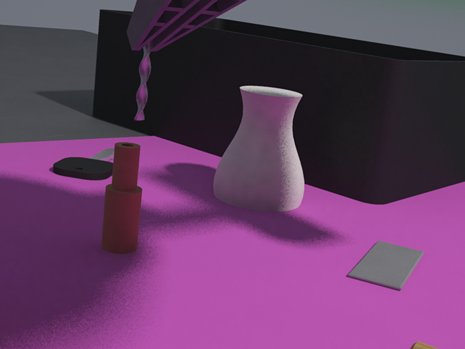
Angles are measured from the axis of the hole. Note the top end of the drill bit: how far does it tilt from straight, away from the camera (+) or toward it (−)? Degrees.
-13°

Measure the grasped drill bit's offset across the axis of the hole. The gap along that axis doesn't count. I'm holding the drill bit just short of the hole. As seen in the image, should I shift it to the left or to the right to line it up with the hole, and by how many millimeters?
To the left, 3.3 mm

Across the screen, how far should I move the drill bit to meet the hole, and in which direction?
3.3 mm to the left

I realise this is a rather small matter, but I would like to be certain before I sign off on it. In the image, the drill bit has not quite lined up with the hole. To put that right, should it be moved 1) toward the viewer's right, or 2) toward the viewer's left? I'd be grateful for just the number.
2

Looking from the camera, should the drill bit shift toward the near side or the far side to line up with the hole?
Far side

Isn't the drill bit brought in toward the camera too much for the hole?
Yes

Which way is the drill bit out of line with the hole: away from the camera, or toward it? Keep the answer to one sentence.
It is out of line toward the camera.
